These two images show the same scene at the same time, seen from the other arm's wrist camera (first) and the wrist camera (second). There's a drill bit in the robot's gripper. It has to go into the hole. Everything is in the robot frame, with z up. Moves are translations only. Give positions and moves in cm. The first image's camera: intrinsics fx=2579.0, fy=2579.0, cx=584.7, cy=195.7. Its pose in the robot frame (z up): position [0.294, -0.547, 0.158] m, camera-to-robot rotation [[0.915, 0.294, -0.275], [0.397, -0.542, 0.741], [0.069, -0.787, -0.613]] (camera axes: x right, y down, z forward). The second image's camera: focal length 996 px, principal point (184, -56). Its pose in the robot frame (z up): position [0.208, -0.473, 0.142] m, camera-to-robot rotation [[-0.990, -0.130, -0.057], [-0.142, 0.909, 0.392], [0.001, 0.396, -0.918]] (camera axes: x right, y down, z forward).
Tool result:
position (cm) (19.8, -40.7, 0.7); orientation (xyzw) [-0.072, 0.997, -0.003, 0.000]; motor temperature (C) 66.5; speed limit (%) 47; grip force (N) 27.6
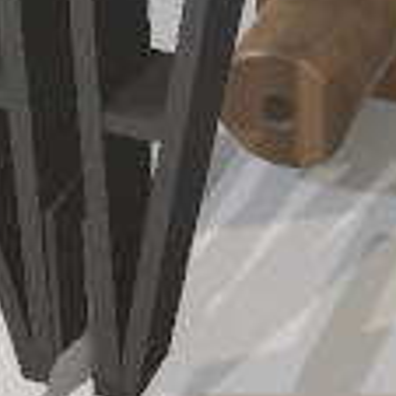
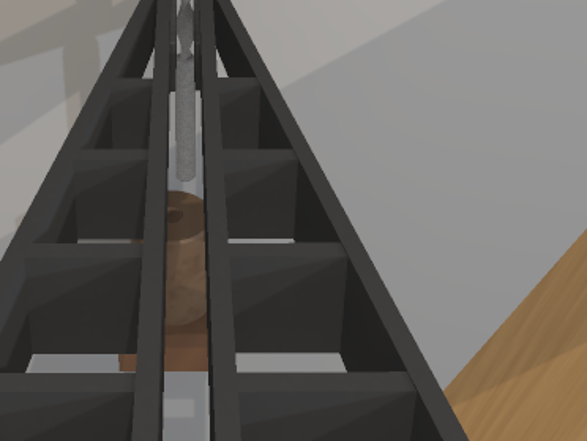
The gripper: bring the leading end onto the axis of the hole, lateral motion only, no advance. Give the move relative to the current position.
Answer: (0.2, 0.0, -0.2)
